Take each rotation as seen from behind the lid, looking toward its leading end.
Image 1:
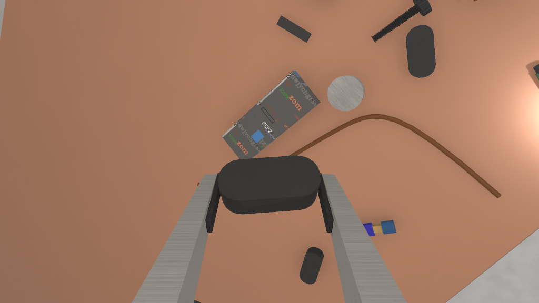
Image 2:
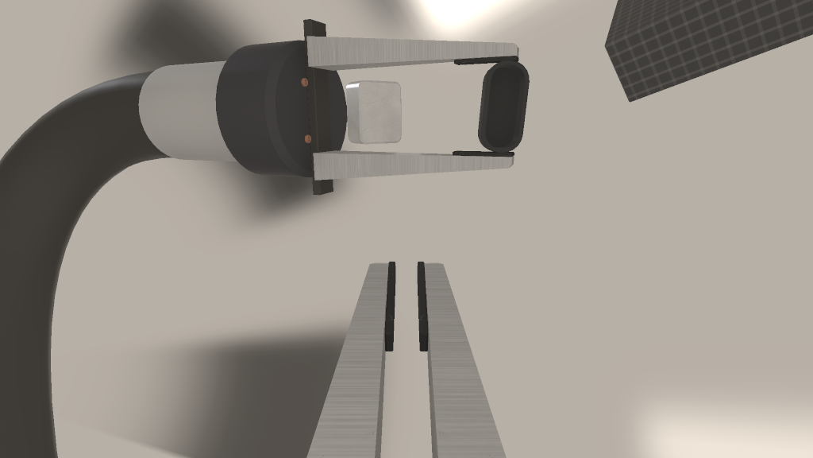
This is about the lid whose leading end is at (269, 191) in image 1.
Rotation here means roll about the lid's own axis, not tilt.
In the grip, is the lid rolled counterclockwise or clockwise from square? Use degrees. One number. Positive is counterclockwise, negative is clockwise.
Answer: 4
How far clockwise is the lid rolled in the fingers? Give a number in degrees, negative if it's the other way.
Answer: -4
